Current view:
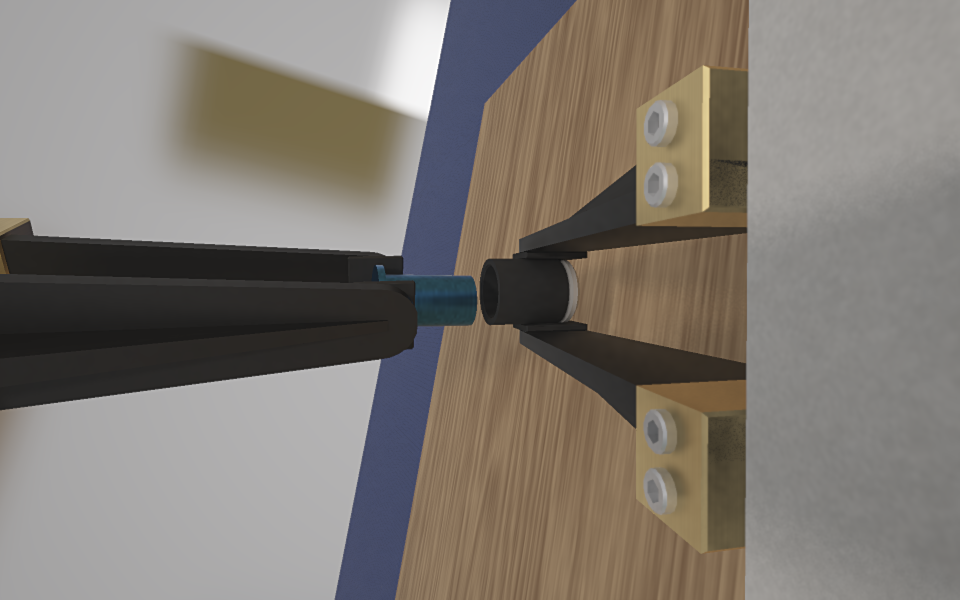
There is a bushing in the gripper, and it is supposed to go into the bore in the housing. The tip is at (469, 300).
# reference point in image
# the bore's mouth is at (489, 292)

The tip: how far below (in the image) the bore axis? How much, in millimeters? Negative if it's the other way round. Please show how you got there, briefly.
Tip at (469, 300), bore at (489, 292)
Gap along the axis ≈ 6.5 mm
Pushed straight in, it lands at (489, 300)
Its miss has a component of 8.2 px down in the image
Scale that way ≈ 3.18 px/mm
Offset = 8.2 / 3.18 = 2.6 mm
Answer: 2.6

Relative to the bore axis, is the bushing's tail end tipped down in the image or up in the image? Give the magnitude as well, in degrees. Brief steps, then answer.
Tip at (469, 300)
10 mm back along its center line: (438, 300)
If it were straight, that would be at (437, 301)
The difference has a component of 0.6 px up in the image
At about 3.29 px/mm, that's 0.6 / 3.29 = 0.2 mm
Its tail end leans asin(0.2 / 10) = 1° that way, so its tip points down in the image
Answer: Up, 1 deg

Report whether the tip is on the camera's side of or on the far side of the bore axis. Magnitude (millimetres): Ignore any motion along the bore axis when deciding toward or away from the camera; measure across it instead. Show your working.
Tip at (469, 300), bore at (489, 292)
Gap along the axis ≈ 6.5 mm
Pushed straight in, it lands at (489, 300)
Its miss has a component of 0.2 px towards the camera
Scale that way ≈ 1.0 px/mm
Offset = 0.2 / 1.0 = 0.2 mm
Answer: Camera's side, 0.2 mm
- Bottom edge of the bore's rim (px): (489, 317)
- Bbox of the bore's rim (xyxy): [481, 266, 497, 317]
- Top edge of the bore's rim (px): (488, 266)
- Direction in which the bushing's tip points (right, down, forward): [0.95, 0.00, 0.33]
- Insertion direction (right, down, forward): [0.95, -0.02, 0.31]
